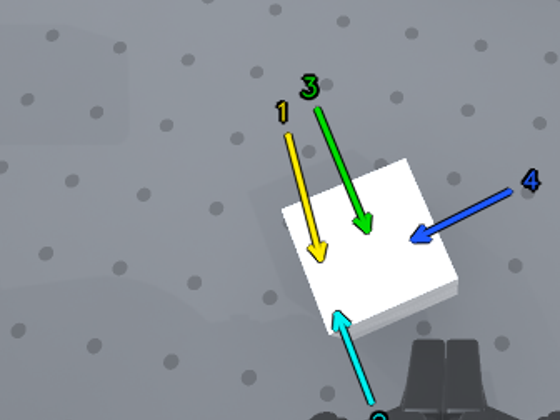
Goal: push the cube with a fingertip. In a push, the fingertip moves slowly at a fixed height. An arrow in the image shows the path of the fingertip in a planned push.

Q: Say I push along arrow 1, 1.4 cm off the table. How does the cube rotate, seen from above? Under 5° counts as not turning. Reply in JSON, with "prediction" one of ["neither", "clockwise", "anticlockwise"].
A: {"prediction": "anticlockwise"}
